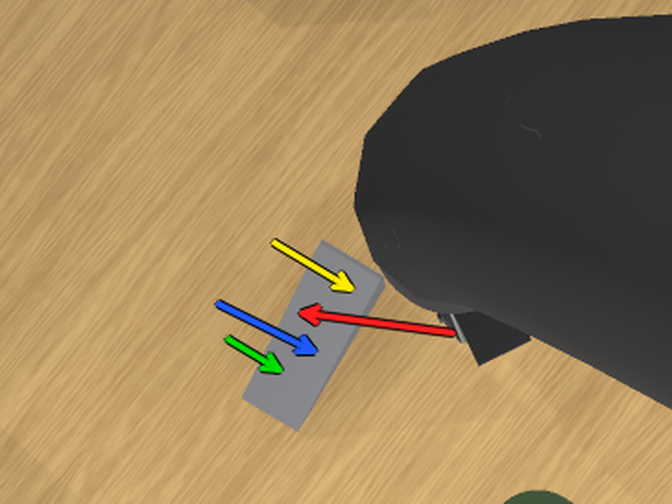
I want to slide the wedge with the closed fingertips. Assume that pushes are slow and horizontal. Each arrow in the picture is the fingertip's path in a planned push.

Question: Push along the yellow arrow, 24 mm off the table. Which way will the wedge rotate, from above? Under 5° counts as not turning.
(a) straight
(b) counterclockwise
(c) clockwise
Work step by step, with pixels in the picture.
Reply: The push goes from (274, 242) to (350, 288).
In the picture, it goes mostly right.
The center of mass is at (324, 318).
The push's line passes above the center of mass.
Pushing right, above the center of mass, turns it clockwise.
Answer: c
